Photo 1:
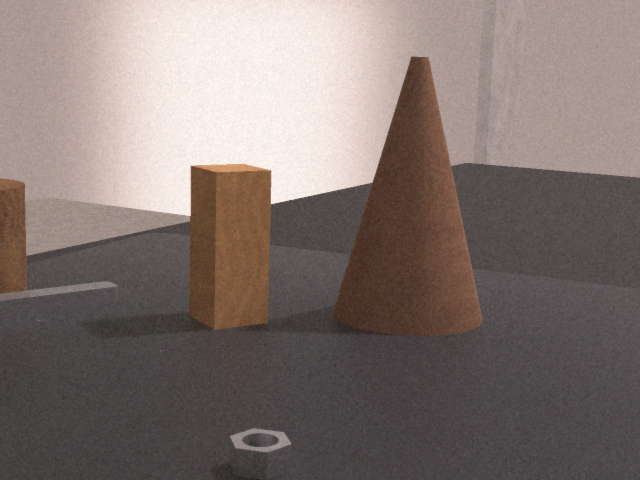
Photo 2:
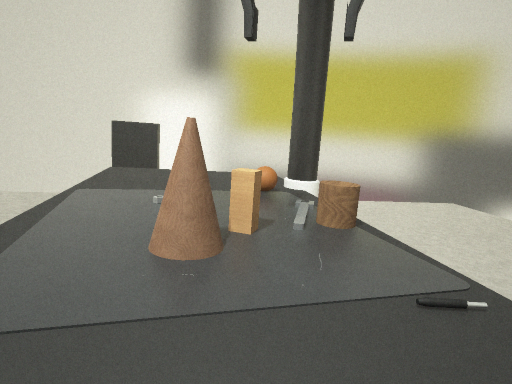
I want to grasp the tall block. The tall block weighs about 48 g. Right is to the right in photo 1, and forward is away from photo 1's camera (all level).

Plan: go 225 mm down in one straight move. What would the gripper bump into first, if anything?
The tall block
